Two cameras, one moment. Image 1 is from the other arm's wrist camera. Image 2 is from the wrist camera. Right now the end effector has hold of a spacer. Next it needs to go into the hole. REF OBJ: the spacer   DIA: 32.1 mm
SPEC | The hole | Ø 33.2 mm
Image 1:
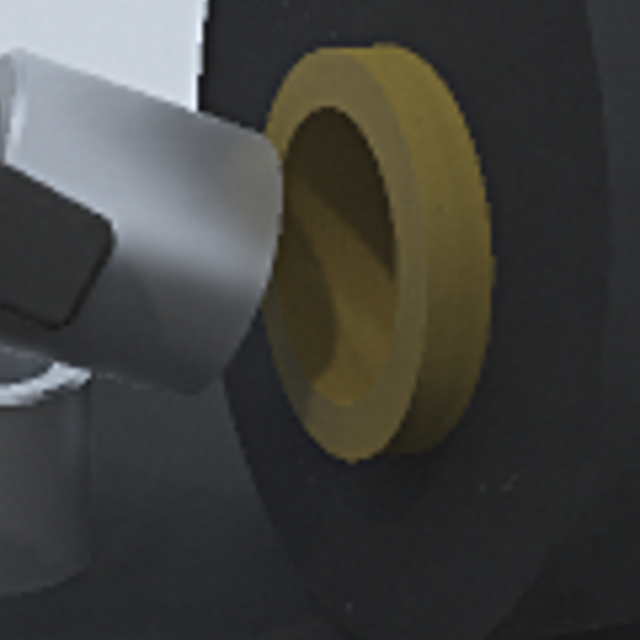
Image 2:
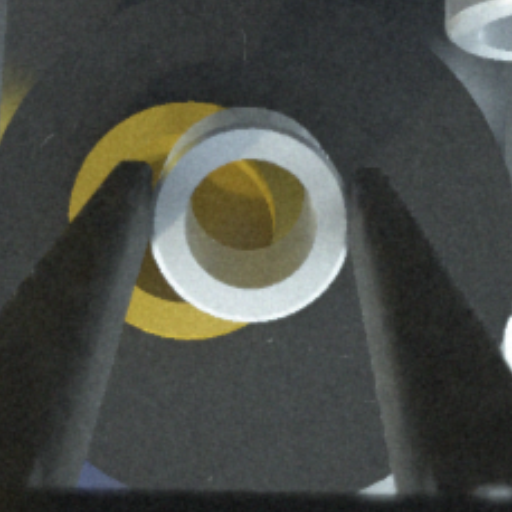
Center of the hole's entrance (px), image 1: [329, 257]
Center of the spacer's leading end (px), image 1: [213, 264]
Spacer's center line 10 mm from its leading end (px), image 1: [136, 240]
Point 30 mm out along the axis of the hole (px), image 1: [68, 279]
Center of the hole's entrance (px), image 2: [188, 217]
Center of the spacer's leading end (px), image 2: [247, 194]
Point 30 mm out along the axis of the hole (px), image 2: [179, 183]
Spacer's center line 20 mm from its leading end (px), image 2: [249, 213]
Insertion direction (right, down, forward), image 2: [-0.05, 0.15, 0.99]
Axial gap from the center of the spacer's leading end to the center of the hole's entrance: 9.7 mm
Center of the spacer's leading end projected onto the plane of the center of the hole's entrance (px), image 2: [247, 205]
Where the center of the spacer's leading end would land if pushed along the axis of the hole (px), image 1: [290, 258]

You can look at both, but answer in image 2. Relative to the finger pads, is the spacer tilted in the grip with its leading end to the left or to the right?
Left

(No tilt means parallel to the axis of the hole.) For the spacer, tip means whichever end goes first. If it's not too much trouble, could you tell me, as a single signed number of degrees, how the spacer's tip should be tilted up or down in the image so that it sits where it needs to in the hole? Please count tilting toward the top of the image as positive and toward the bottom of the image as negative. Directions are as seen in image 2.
-21°

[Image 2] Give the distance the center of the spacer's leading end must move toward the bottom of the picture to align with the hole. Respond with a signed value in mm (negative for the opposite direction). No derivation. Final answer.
2.5

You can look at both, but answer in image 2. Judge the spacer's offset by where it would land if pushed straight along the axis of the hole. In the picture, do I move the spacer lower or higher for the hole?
Move it lower in the picture.

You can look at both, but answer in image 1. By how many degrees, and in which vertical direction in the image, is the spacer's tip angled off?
20° down

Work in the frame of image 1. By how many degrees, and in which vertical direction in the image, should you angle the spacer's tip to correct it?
20° up
